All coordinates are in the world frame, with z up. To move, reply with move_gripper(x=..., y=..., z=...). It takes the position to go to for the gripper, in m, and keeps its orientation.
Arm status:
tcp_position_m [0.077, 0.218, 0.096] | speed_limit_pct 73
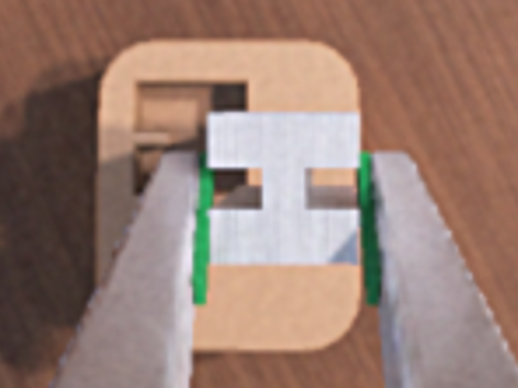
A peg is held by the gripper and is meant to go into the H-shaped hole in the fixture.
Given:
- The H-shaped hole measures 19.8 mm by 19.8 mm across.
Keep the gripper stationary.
move_gripper(x=0.077, y=0.218, z=0.096)
